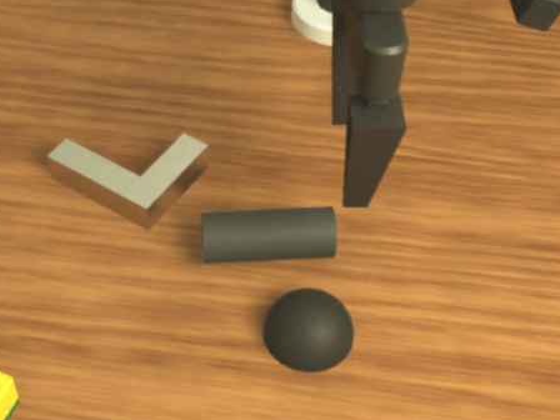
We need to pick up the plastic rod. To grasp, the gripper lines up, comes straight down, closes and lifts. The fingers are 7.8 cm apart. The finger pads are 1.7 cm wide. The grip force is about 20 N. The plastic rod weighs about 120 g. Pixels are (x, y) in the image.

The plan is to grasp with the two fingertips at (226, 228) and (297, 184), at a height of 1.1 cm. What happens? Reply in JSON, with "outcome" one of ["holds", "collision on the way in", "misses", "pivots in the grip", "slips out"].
{"outcome": "collision on the way in"}
